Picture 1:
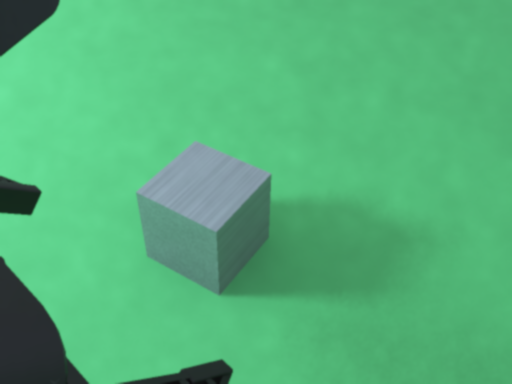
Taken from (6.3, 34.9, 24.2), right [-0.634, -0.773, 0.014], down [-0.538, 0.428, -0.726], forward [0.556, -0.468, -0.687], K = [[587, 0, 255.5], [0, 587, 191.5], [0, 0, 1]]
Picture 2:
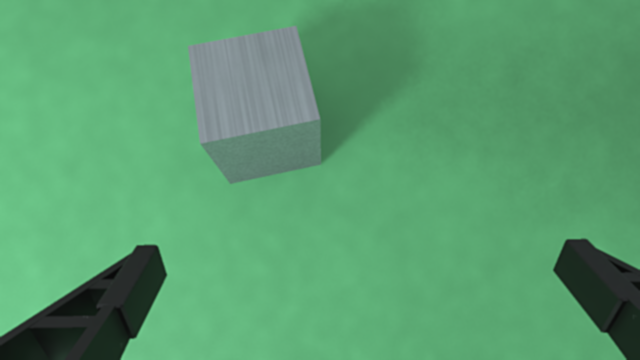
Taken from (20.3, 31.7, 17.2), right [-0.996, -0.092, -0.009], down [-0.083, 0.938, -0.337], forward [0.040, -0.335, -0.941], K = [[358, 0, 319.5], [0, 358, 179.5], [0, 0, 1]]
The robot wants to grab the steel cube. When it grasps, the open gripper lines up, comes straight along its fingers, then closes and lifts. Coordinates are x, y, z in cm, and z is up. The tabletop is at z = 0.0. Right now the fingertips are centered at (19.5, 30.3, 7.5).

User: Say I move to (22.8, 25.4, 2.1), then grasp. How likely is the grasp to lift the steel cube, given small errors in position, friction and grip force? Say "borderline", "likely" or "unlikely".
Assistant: unlikely
